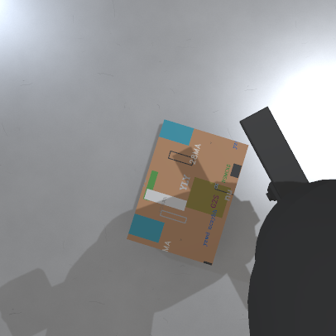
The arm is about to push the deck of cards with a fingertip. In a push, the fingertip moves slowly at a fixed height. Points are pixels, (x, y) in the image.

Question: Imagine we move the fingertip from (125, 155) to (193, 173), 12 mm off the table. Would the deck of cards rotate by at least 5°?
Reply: Yes.
